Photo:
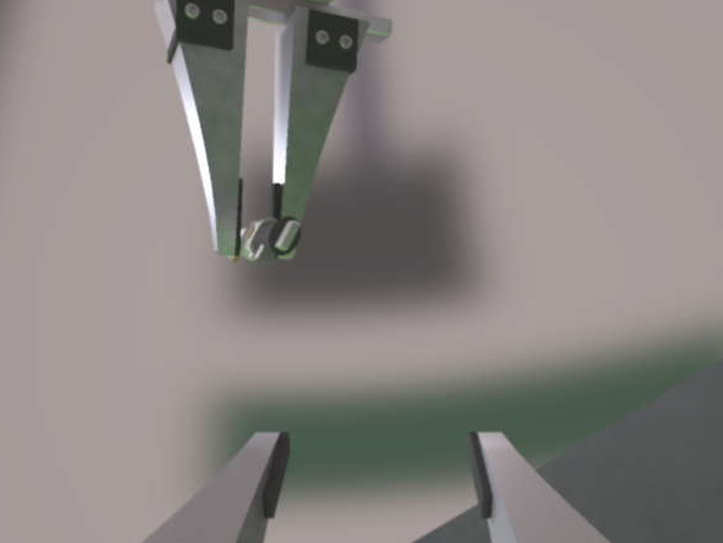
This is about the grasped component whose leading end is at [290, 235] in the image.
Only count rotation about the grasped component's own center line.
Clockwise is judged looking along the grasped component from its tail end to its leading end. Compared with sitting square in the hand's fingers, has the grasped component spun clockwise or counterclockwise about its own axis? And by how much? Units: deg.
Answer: counterclockwise, 26°
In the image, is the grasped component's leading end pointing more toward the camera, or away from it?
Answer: toward
